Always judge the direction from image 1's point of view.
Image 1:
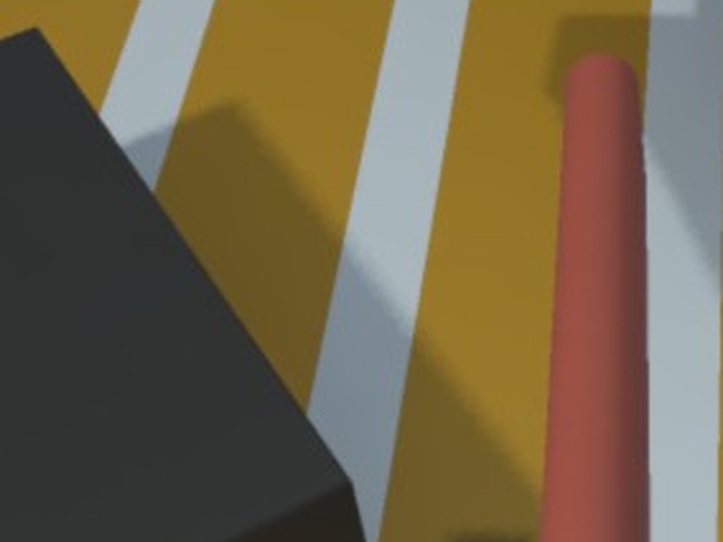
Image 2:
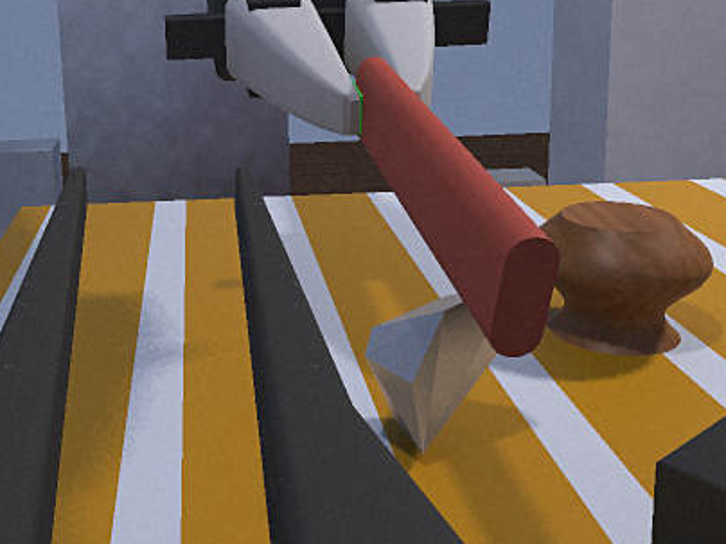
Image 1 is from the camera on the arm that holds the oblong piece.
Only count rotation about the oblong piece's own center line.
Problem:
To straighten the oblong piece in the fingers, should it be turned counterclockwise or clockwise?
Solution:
Clockwise
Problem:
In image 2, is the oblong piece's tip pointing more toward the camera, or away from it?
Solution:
Toward
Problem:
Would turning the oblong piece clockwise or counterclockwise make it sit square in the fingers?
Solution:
Clockwise
